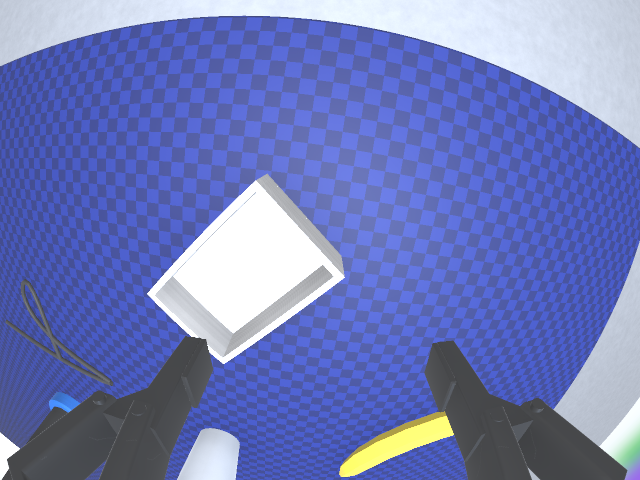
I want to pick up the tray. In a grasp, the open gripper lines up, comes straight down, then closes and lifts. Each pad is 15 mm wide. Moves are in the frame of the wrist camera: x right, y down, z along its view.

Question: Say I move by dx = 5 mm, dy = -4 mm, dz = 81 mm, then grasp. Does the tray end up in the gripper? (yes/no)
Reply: yes

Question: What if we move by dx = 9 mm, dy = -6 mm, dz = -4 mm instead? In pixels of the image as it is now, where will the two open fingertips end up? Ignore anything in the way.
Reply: [228, 345] and [455, 344]

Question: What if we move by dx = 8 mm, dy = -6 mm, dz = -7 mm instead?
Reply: [224, 348] and [457, 348]

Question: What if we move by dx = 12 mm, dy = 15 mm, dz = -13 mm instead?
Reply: [236, 411] and [466, 405]

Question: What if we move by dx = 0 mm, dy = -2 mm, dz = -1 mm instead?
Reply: [208, 351] and [429, 354]

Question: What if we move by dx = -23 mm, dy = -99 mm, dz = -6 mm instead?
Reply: [156, 96] and [368, 84]

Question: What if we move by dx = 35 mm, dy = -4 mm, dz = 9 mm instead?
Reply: [304, 342] and [494, 333]

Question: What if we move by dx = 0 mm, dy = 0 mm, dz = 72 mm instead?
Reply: [252, 310] and [386, 312]

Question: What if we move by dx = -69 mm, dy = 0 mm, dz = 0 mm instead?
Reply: [80, 333] and [241, 360]
